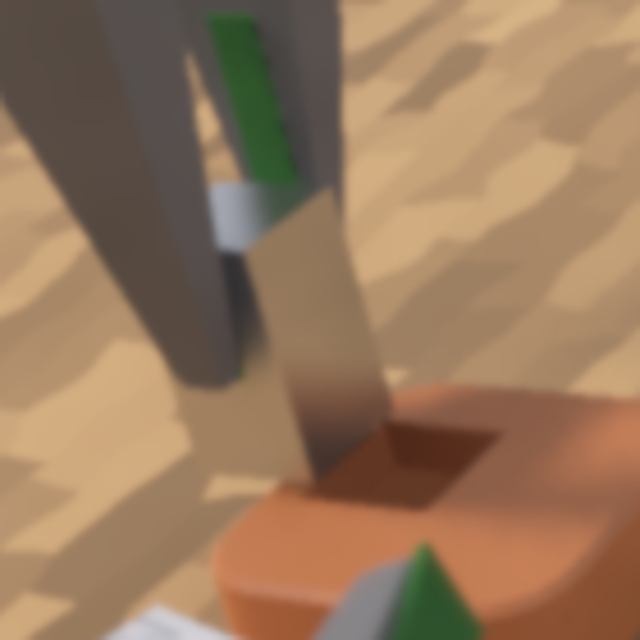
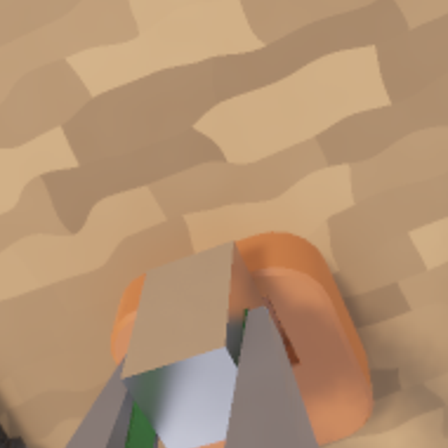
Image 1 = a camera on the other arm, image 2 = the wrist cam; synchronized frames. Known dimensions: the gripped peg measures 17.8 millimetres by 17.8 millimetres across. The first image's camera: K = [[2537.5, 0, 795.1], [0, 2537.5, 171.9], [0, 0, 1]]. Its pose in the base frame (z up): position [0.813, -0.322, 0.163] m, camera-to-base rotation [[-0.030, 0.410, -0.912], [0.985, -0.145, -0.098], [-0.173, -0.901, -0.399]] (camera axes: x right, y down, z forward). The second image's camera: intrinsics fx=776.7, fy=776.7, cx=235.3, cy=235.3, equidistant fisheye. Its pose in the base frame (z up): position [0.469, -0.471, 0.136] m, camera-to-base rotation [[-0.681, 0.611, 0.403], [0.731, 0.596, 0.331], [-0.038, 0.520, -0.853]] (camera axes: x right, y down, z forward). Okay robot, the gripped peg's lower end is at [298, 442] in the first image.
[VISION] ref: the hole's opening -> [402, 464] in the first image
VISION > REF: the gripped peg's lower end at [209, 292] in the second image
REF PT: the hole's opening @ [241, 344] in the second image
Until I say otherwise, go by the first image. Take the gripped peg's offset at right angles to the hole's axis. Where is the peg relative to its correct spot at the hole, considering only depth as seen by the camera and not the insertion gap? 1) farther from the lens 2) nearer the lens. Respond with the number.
1
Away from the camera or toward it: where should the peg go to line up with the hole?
Toward it
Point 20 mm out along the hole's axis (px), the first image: [363, 321]
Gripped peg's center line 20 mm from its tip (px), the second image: [201, 358]
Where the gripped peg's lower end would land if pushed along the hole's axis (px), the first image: [302, 454]
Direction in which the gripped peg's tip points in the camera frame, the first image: [0.19, 0.91, 0.38]
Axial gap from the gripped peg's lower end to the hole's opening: 1.8 mm
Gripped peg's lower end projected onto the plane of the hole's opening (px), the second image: [209, 287]
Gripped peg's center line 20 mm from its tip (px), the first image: [255, 300]
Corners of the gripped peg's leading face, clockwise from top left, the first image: [199, 474], [283, 403], [395, 410], [314, 483]
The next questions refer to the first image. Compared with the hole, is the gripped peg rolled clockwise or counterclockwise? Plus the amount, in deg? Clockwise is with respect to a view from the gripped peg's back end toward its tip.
0 degrees
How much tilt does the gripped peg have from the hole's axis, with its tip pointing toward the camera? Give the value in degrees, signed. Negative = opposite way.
1
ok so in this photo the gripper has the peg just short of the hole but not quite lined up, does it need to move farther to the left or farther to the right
farther to the right
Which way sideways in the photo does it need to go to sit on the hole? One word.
right
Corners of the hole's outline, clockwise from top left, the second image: [181, 324], [266, 297], [299, 363], [219, 387]
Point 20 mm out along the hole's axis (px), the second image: [238, 413]
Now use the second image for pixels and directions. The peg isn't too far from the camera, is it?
No, it isn't.
